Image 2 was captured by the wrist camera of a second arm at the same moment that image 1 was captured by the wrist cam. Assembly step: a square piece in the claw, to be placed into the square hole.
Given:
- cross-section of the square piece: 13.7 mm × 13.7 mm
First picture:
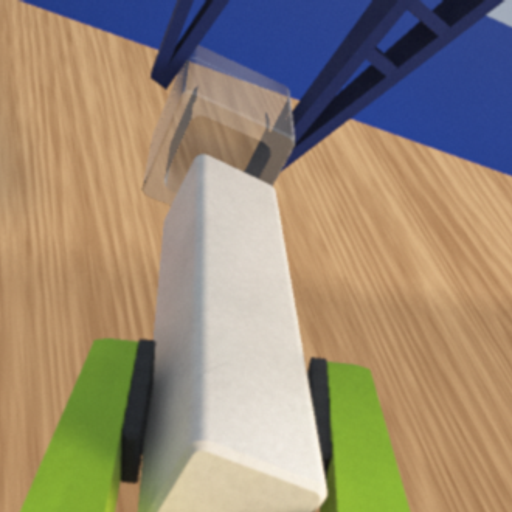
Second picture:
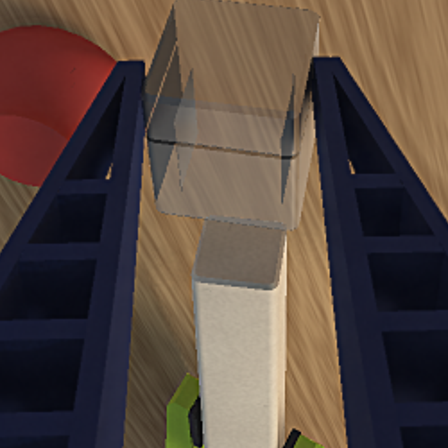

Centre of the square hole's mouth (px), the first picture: [217, 167]
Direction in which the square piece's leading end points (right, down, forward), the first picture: [-0.02, -0.58, 0.82]
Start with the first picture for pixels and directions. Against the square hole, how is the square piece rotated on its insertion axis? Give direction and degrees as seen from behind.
Clockwise 2°
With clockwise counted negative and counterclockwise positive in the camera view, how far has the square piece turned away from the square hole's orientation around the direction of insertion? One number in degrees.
-2°
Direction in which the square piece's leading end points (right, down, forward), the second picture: [-0.01, -0.80, -0.59]
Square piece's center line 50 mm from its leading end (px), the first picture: [225, 392]
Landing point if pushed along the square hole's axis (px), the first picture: [221, 158]
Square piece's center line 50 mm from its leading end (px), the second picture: [245, 423]
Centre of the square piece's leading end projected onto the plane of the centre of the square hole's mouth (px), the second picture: [236, 176]
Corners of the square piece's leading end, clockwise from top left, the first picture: [200, 154], [273, 189], [236, 255], [166, 223]
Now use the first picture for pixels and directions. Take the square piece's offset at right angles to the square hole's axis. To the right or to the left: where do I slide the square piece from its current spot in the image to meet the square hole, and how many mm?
To the left, 0.7 mm
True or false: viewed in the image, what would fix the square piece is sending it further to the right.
False
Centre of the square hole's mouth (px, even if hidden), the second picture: [238, 166]
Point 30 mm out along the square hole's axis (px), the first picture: [212, 256]
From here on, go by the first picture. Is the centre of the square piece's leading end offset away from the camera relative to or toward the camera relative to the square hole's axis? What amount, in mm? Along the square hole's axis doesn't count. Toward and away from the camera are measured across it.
Toward, 1.8 mm
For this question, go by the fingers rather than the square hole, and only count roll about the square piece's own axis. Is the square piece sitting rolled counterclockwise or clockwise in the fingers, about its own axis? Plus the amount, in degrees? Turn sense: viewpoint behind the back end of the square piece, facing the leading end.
Clockwise, 21°
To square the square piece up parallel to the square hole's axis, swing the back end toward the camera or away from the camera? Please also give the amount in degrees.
Away, 4°
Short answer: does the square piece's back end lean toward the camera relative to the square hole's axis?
Yes
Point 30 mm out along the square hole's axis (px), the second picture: [244, 282]
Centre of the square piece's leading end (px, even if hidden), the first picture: [219, 206]
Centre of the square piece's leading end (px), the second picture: [240, 248]
